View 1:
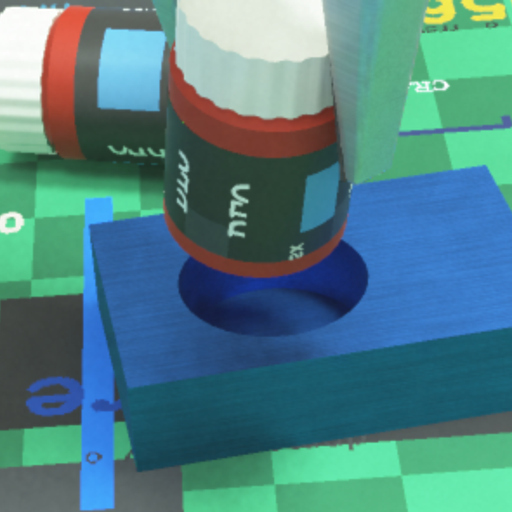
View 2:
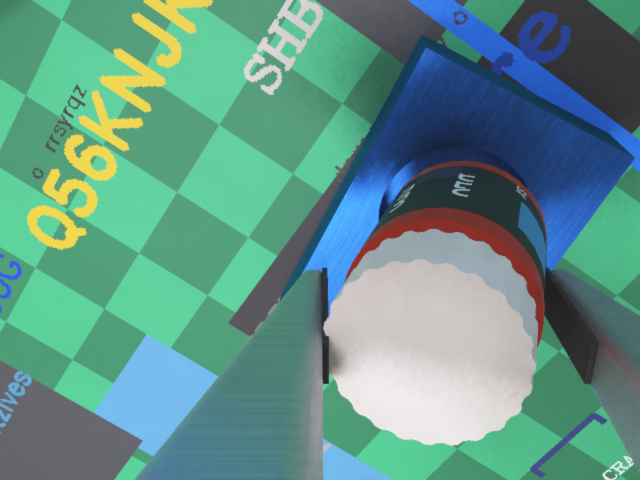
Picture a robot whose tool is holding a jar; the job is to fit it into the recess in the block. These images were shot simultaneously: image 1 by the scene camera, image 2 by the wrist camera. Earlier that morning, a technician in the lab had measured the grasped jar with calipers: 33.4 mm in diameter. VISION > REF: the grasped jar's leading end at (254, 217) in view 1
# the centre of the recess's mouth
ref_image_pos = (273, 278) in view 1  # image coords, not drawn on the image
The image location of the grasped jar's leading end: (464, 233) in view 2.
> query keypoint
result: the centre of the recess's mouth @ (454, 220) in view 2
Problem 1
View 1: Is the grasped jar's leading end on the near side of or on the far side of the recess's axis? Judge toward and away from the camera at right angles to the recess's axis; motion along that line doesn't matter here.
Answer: Near side

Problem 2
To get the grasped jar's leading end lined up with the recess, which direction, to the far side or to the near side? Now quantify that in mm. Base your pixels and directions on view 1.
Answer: Far side, 1 mm

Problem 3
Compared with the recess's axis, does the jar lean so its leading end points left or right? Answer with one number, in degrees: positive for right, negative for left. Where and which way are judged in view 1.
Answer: -6

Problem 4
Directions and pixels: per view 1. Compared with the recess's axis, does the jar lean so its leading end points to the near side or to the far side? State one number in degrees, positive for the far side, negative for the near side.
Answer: 11

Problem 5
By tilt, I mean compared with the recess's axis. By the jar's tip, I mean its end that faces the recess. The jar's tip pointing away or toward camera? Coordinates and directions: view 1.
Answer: away
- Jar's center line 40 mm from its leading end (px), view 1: (270, 47)
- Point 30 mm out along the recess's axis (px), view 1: (266, 141)
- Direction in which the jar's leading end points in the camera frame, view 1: [-0.05, 0.63, 0.78]
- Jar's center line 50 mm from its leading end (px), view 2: (424, 355)
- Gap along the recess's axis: 15 mm
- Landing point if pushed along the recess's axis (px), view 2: (458, 208)
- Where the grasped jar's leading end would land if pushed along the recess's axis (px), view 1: (258, 283)
